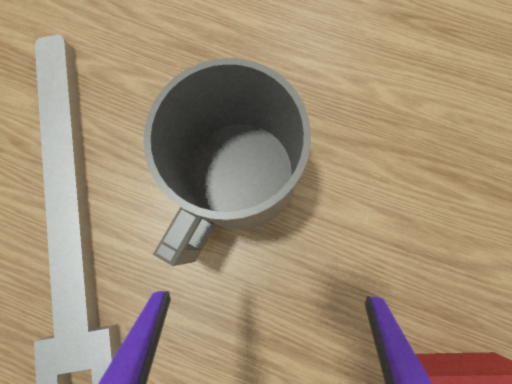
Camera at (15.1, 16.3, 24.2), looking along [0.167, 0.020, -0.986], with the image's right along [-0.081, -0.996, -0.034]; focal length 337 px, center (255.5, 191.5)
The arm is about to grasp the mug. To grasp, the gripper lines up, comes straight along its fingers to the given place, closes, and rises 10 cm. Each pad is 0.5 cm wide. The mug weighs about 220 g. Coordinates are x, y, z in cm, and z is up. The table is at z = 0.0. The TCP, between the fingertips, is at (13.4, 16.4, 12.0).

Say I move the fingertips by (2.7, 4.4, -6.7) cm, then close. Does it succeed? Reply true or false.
true
